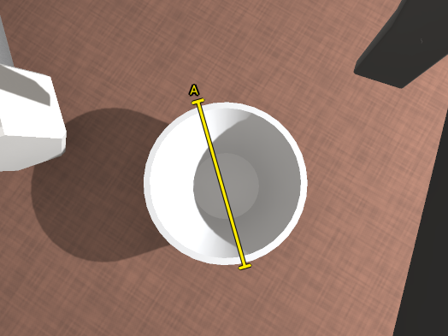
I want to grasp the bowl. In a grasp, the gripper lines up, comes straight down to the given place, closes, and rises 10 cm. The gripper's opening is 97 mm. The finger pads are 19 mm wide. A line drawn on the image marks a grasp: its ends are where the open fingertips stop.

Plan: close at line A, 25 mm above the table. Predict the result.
It's held firmly, and lifts cleanly.
